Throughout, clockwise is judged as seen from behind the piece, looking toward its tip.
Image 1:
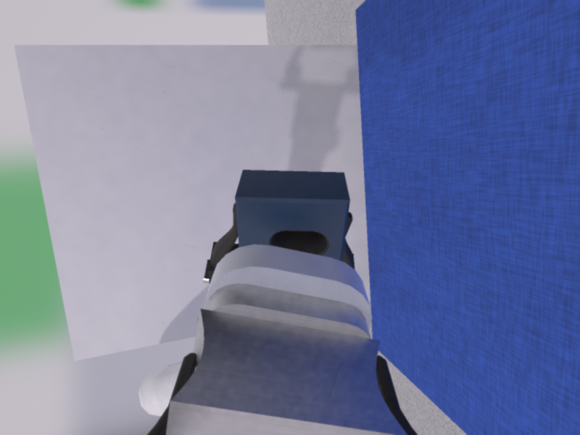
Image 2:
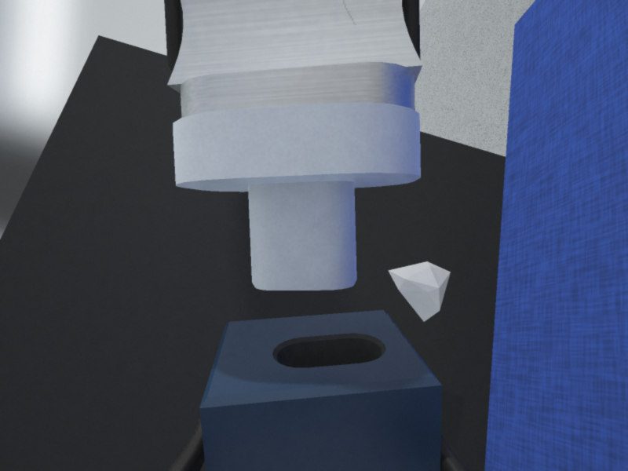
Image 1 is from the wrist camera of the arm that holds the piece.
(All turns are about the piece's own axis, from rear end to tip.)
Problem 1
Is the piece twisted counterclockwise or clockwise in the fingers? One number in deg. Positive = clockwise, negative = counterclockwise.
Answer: 12.3
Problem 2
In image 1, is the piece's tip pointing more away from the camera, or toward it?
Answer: away
